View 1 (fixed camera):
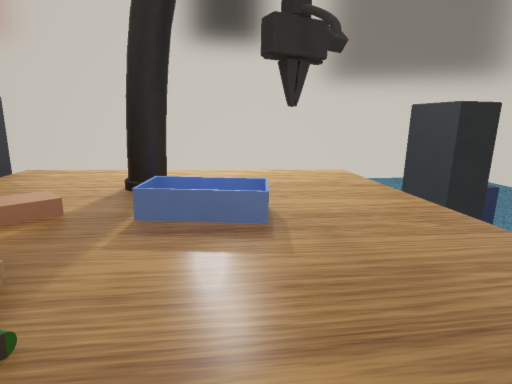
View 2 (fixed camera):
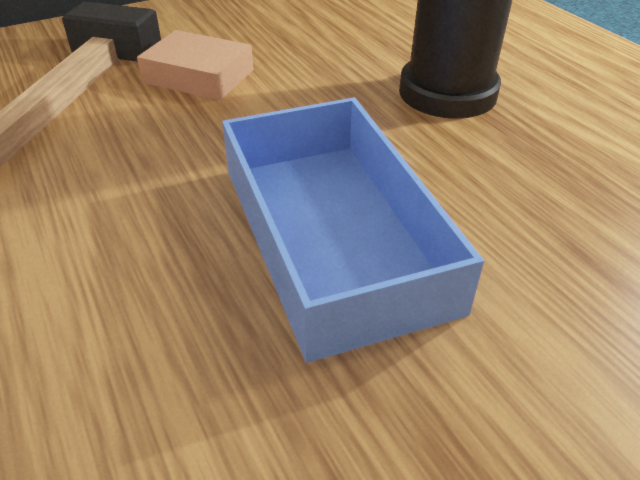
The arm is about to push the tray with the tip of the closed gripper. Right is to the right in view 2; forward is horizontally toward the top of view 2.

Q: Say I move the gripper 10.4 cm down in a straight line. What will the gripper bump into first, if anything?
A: Nothing
